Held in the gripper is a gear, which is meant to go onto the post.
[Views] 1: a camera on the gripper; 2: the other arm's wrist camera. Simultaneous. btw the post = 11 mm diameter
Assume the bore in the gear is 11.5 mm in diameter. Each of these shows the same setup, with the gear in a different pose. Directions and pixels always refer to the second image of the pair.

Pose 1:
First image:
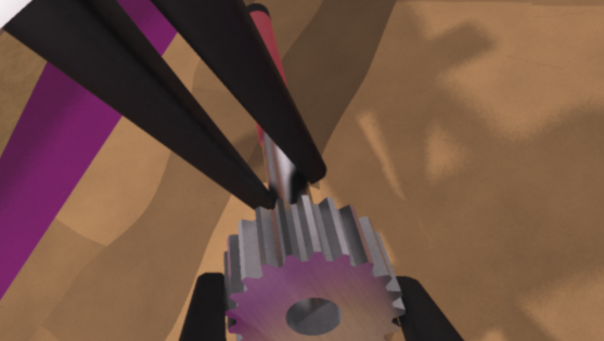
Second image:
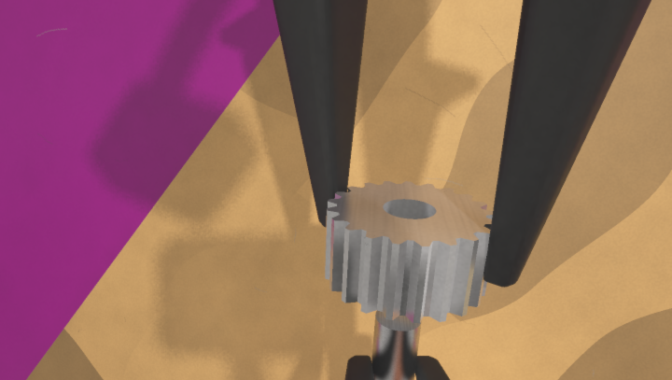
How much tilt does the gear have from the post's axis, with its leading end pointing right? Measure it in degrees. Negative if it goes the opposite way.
0
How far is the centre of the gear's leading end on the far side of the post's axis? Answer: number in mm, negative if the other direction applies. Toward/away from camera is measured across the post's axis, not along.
0.0
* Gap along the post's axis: 11.4 mm

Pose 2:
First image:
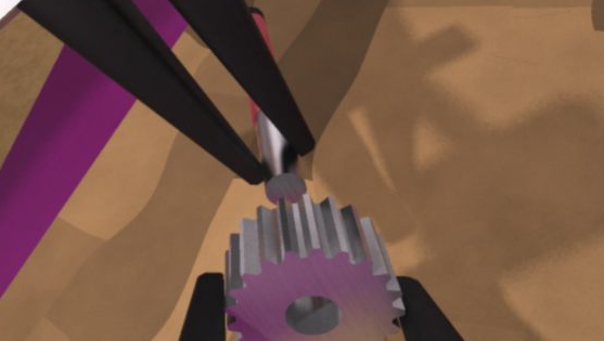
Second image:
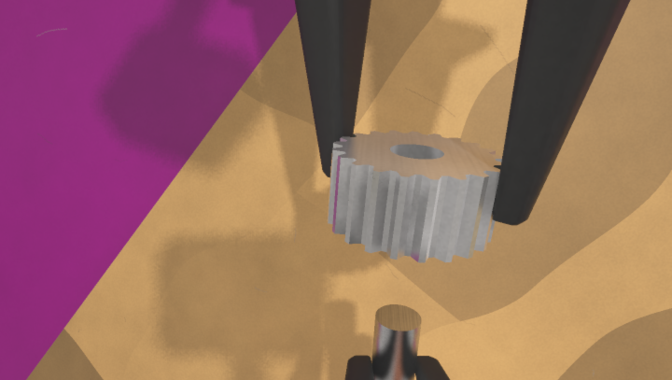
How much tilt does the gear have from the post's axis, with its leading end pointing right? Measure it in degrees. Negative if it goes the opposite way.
-2
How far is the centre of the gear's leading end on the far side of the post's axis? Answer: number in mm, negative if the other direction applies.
2.7
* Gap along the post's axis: 23.7 mm

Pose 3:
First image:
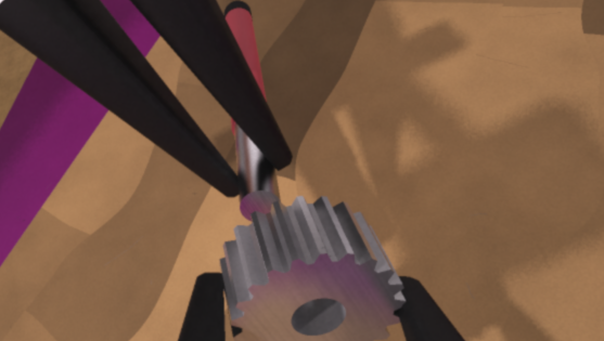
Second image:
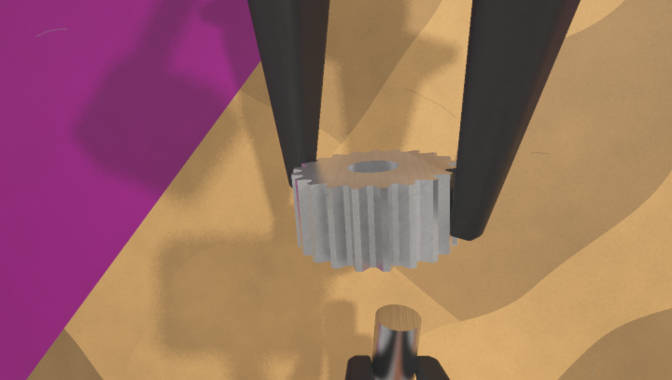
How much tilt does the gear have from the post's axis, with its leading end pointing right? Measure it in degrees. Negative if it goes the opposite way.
6
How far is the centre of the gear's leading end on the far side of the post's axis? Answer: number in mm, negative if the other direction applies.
1.5
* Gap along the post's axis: 19.9 mm

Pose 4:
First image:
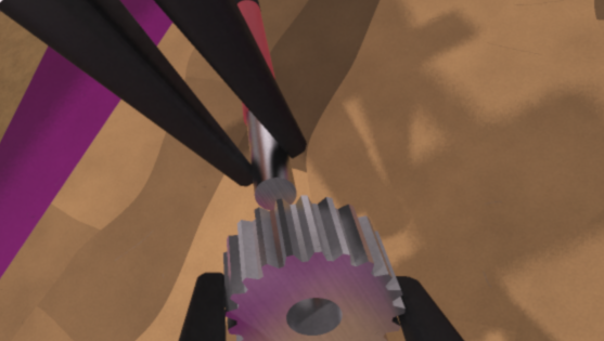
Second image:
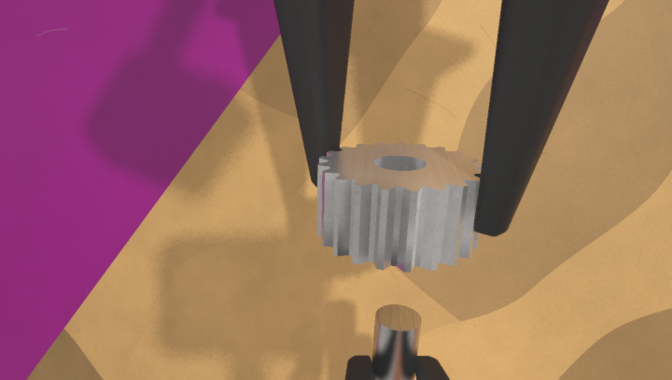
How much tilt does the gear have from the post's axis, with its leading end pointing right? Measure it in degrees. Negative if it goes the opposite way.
1
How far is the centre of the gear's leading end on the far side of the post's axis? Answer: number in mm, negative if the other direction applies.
3.6
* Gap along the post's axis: 20.6 mm

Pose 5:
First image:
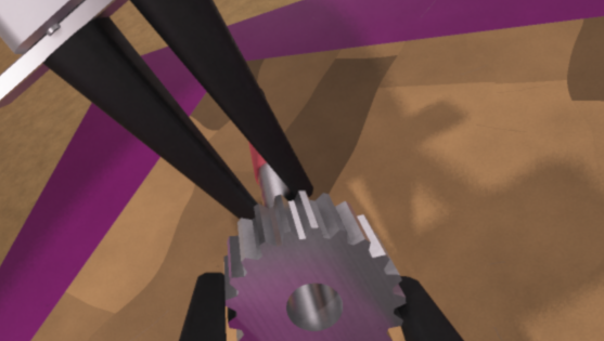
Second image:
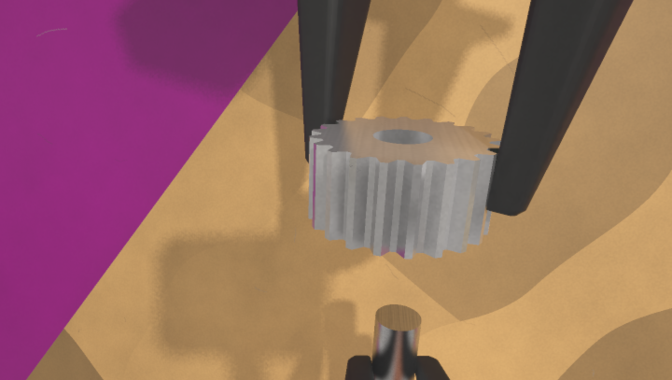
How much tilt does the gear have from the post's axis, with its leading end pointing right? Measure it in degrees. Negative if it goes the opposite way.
0
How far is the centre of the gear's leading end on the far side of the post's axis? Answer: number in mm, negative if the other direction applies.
-6.7
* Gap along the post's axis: 29.2 mm
